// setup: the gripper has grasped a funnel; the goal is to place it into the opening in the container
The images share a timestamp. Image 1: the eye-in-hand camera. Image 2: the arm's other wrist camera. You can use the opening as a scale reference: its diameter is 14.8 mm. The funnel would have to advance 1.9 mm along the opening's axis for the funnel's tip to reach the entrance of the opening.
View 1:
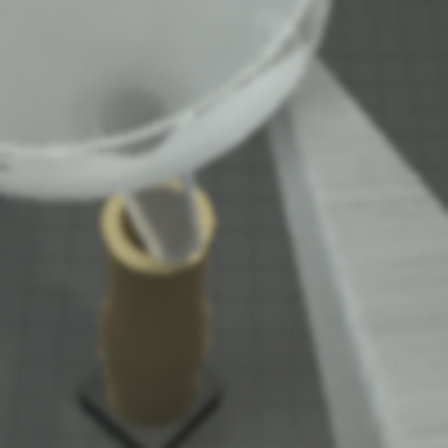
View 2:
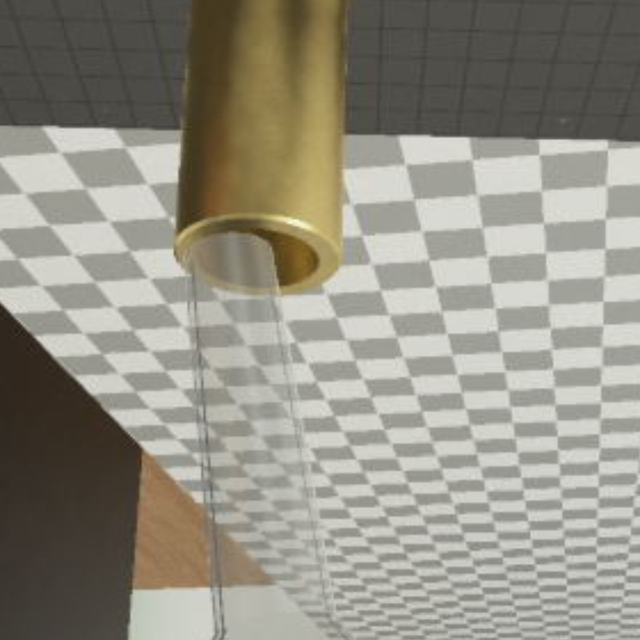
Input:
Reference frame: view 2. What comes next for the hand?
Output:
Swing the funnel's rear end 9 degrees left, pivoting on its tip. Shift the funnel 3.5 mm right and 4.0 mm away from the camera. Then guide it straight in.
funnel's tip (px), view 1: [175, 238]
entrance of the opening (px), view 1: [159, 220]
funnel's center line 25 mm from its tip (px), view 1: [154, 179]
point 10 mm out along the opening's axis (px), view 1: [159, 198]
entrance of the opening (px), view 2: [258, 259]
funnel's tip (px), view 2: [227, 255]
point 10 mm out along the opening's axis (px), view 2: [254, 335]
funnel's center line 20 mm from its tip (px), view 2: [248, 413]
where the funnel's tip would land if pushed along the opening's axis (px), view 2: [228, 241]
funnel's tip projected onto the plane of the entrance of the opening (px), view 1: [175, 242]

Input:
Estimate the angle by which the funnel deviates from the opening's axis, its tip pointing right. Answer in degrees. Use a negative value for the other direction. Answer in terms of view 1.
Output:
9

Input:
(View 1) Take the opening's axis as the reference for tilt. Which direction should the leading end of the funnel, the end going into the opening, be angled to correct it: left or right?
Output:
left

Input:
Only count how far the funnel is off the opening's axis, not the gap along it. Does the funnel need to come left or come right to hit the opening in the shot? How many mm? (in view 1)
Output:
Left, 3.2 mm

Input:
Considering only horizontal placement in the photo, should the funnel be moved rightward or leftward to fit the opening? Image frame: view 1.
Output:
It should be moved leftward.
